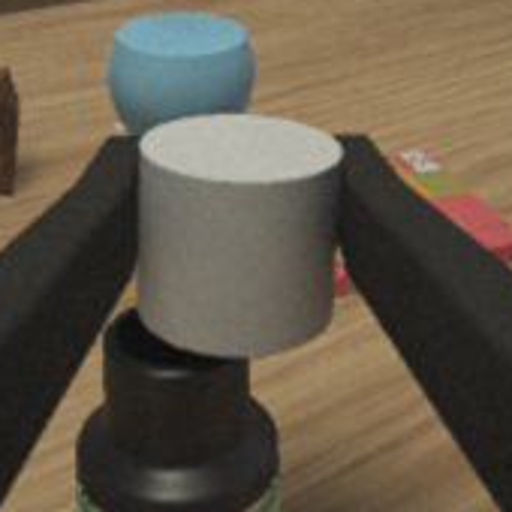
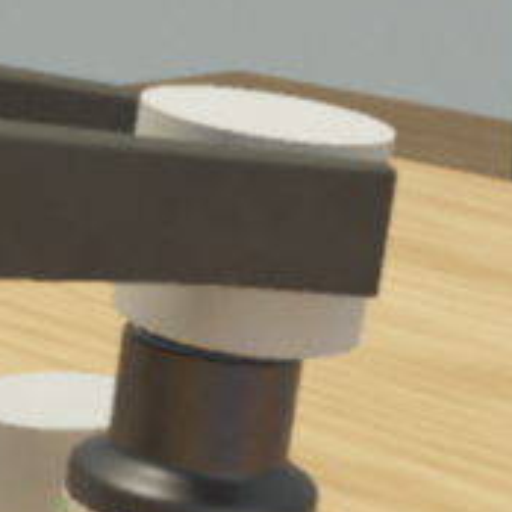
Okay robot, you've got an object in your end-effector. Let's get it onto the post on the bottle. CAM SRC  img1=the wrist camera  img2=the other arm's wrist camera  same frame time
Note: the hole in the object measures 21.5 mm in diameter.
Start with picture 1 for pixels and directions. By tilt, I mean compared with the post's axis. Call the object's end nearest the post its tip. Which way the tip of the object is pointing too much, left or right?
It points too much to the left.
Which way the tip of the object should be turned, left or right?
It should be turned to the right.
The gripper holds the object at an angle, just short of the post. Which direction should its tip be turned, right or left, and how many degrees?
Right, 2 degrees
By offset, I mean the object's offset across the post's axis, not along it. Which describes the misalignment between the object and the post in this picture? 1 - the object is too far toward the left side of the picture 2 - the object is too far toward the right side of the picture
2
